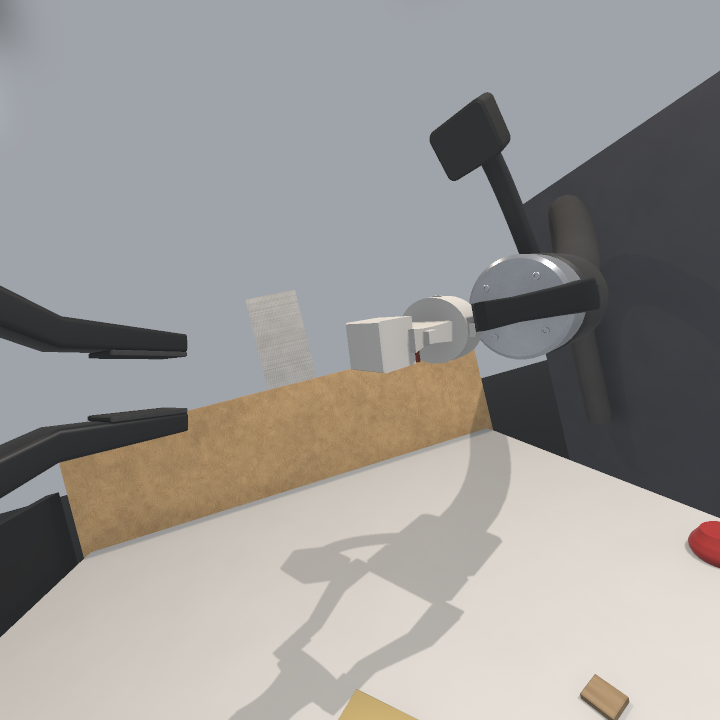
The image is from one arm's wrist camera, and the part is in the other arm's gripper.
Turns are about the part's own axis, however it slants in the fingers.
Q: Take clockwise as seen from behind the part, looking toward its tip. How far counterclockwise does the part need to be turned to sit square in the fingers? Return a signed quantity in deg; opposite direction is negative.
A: -7
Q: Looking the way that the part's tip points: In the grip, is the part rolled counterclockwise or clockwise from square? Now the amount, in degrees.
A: 7° counterclockwise
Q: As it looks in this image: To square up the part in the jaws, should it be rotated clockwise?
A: no
